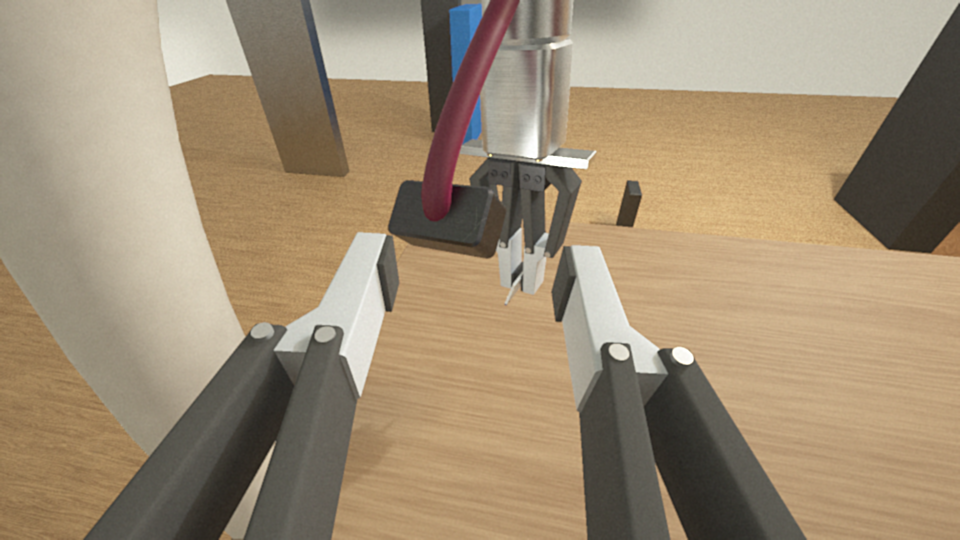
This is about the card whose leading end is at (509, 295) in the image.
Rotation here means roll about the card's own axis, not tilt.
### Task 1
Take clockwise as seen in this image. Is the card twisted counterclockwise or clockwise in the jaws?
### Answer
Clockwise

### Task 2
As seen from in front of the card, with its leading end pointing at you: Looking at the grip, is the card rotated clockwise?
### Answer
Yes
